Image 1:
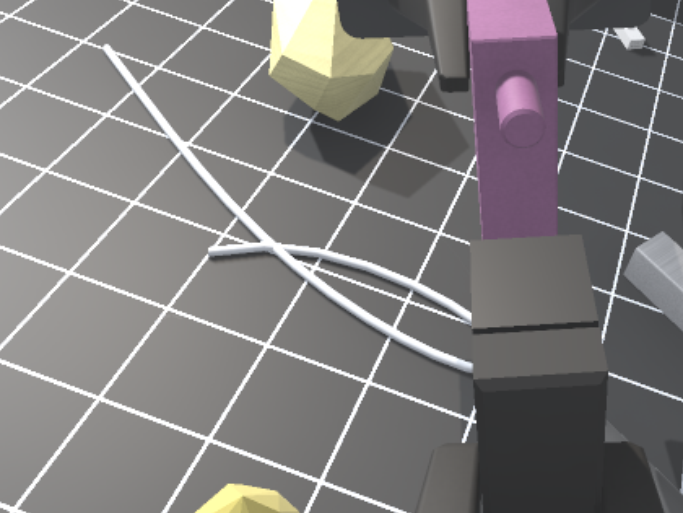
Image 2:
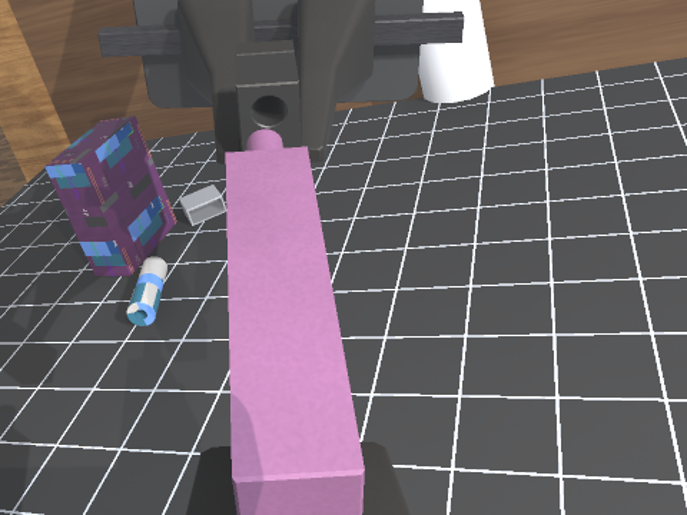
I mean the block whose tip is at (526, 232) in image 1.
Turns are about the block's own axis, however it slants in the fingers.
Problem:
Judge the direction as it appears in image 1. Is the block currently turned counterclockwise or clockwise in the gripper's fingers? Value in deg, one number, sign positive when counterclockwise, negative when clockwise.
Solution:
0
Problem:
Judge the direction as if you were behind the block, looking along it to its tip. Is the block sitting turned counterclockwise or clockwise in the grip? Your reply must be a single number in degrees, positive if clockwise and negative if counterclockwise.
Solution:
0
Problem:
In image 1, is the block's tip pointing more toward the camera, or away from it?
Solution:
toward
